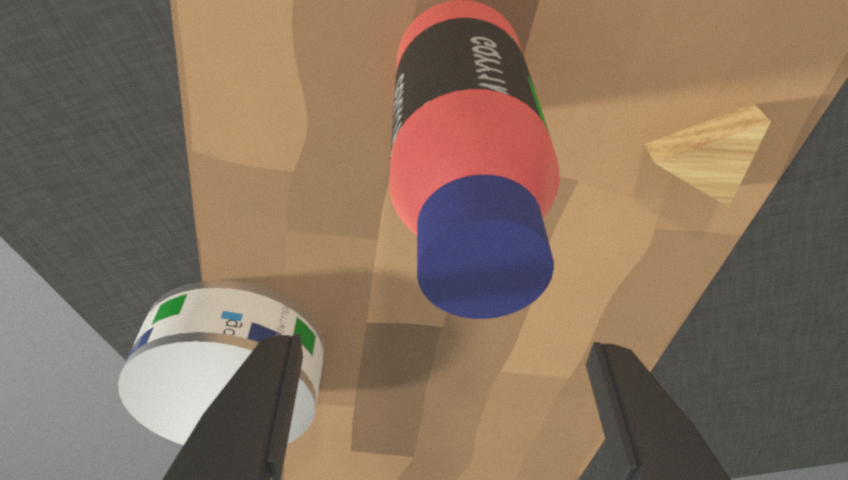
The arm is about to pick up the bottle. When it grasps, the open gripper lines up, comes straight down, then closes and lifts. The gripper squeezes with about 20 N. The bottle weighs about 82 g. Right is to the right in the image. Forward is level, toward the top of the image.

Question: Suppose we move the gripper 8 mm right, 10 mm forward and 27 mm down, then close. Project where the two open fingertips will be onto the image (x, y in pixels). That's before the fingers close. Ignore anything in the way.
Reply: (348, 219) and (603, 228)

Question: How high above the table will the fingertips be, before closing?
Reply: 85 mm

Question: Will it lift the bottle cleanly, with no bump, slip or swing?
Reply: Yes
